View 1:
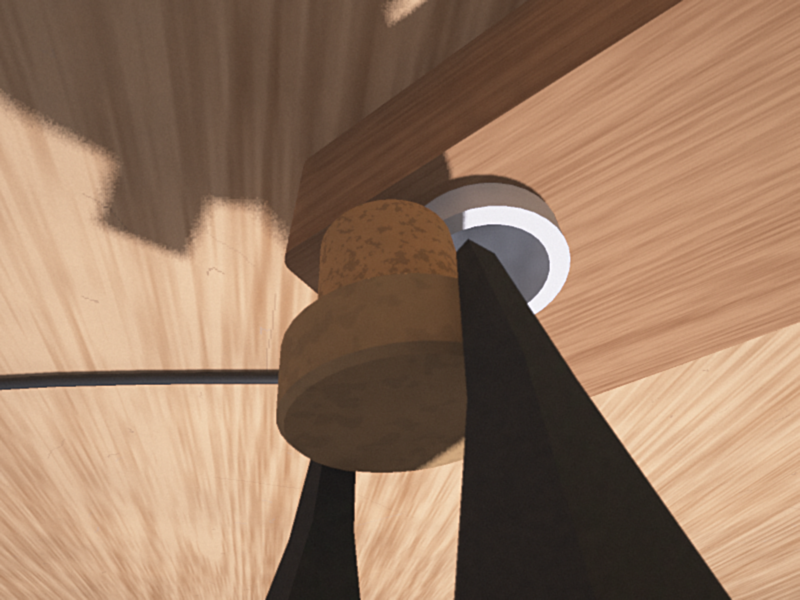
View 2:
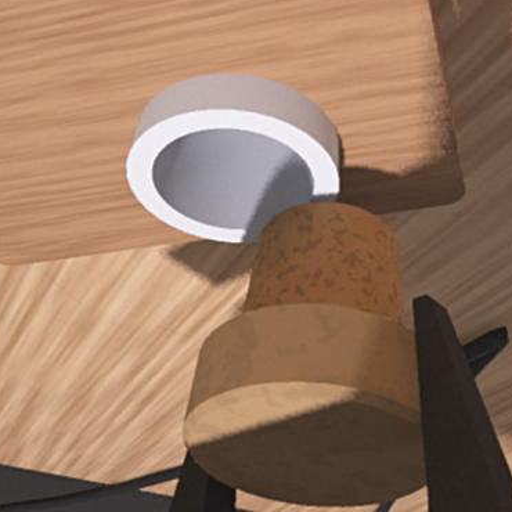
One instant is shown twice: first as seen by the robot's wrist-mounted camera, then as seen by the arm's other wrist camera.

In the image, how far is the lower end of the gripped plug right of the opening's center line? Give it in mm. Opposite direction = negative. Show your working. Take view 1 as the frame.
Leading end at (387,252), opening at (484,276)
Gap along the axis ≈ 2.3 mm
Pushed straight in, it lands at (386,244)
Its miss has a component of 92.5 px left
Scale that way ≈ 5.43 px/mm
Offset = 92.5 / 5.43 = 17.0 mm
=> -17.0
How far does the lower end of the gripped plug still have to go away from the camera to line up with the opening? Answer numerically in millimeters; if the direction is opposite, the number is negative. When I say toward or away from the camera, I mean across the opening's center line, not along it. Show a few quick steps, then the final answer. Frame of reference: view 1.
View 1: leading end at (387,252), opening at (484,276)
View 2: leading end at (328,249), opening at (233,183)
Let g be the gap along the axis, d the offset away from view 1's camera, and s the offset to the right in view 1
s ≈ -17.0 mm
In view 1 it looks -7.9 mm out along the axis: 0.69 g + 0.72 d + 0.09 s = -7.9
In view 2 it looks 8.7 mm out along the axis: 0.79 g - 0.61 d - 0.01 s = 8.7
Solving: g = 2.3 mm, d = -11.0 mm
=> 11.0
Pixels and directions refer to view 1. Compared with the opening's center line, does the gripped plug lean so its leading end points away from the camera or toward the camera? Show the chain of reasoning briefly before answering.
If it were straight, the gripped plug would be seen about 40° from end-on
It's seen about 44° from end-on
Its rear end leans 44 - 40 = 4° away from the camera, so its leading end points toward the camera
=> Toward
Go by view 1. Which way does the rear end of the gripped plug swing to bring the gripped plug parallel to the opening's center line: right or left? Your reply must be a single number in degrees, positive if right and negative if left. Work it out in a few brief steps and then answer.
Leading end at (387,252)
30 mm back along its center line: (406,405)
If it were straight, that would be at (390,398)
The difference has a component of 13.4 px right
At about 7.45 px/mm, that's 13.4 / 7.45 = 1.8 mm
Its rear end leans asin(1.8 / 30) = 3° that way, so its leading end points left
=> -3
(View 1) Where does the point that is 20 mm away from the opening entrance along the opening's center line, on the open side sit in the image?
(503,359)
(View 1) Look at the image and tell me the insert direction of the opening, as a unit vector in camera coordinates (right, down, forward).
[-0.03, -0.71, 0.71]
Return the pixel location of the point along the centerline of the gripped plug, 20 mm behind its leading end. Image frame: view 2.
(320,363)
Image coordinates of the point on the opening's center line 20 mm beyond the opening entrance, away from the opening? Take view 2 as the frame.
(216,304)
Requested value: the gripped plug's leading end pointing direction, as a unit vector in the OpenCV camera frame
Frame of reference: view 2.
[0.07, -0.63, 0.77]
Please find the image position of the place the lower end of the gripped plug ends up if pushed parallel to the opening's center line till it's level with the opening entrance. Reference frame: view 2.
(328,237)
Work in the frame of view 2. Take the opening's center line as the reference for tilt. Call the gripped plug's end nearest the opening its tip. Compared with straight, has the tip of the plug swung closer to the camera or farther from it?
farther
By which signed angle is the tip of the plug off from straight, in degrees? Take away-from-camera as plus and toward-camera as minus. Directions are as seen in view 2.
+5°
